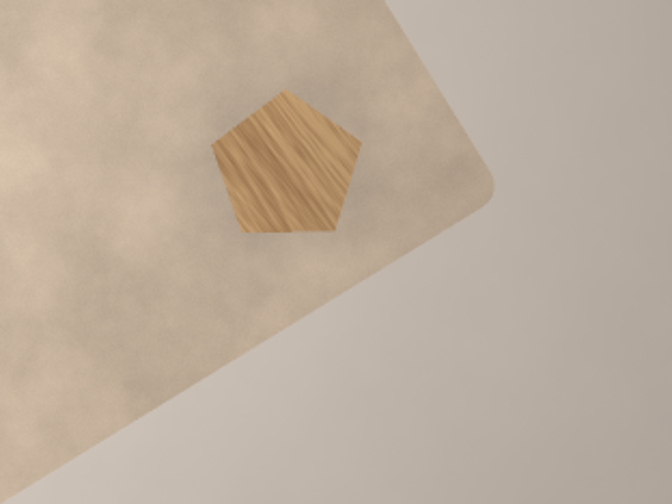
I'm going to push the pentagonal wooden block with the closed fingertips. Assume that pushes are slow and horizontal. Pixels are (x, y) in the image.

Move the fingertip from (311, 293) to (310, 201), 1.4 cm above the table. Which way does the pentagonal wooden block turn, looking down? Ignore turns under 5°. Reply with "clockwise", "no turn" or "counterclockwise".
counterclockwise
